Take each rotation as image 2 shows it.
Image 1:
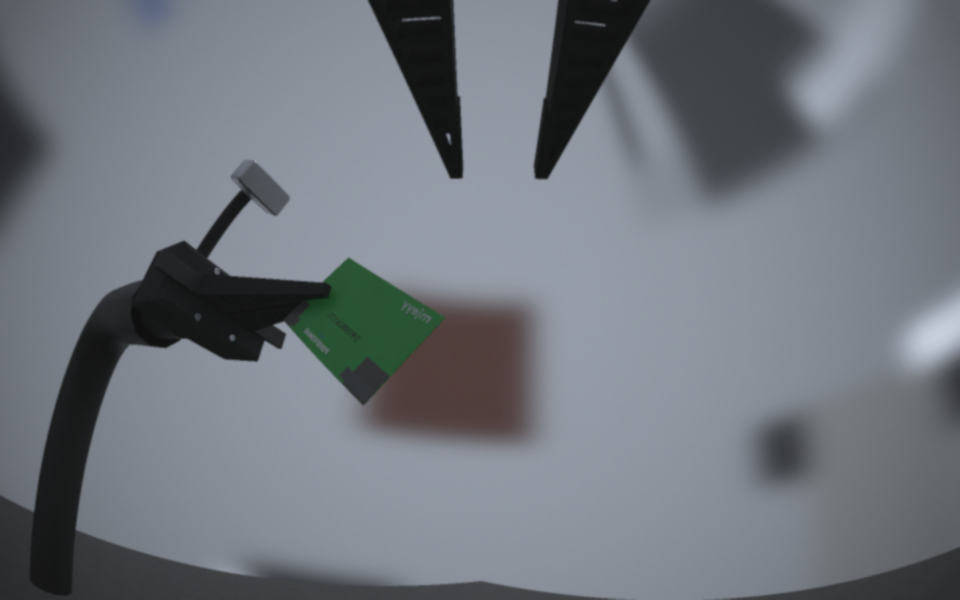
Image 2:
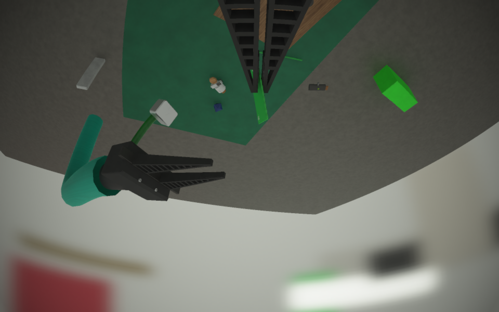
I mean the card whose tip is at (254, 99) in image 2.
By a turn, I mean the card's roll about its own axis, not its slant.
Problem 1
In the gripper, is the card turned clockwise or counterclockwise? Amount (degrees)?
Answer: Counterclockwise, 10°
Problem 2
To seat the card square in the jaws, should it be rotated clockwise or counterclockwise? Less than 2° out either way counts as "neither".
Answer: Clockwise
